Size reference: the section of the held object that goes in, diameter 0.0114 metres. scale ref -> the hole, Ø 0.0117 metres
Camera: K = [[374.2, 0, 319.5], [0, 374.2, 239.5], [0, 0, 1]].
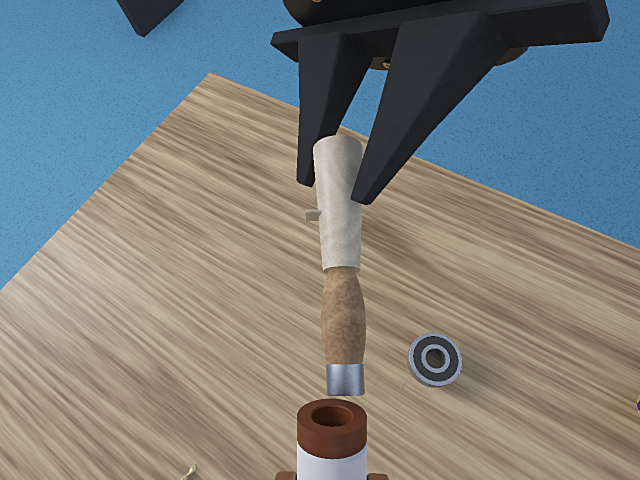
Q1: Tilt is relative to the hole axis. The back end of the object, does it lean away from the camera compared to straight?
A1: Yes

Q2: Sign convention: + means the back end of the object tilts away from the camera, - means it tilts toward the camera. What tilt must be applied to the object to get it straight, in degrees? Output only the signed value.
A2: -21

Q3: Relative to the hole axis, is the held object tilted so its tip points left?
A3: No

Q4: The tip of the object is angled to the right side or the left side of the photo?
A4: It is angled to the right side.

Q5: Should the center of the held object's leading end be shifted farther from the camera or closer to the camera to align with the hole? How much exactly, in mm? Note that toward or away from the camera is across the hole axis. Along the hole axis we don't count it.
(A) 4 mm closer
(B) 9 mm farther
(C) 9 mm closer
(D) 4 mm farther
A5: A

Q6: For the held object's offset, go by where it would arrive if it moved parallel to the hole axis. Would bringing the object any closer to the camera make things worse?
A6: No
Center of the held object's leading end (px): (345, 394)
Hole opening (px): (331, 414)
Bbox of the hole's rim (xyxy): [311, 405, 352, 425]
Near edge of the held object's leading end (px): (345, 396)
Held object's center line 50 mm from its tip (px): (340, 236)
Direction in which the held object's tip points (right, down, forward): [0.01, 0.95, -0.32]
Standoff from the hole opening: 4 mm
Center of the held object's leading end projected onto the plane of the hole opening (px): (345, 408)
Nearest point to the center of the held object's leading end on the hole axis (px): (331, 400)
